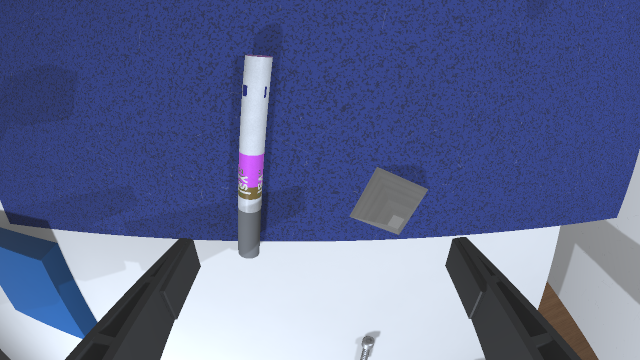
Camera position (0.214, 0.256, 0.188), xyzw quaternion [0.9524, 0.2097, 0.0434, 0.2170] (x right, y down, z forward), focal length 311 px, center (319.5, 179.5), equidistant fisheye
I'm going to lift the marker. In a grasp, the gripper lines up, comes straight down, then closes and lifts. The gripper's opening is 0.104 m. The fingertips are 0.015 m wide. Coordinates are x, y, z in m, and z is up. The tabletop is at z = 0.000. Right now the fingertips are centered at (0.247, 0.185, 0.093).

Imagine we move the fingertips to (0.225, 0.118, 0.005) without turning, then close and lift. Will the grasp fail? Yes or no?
No

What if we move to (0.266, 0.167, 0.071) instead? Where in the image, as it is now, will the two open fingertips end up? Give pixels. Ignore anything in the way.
(239, 262) and (441, 260)

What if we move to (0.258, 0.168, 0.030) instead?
(242, 213) and (411, 212)
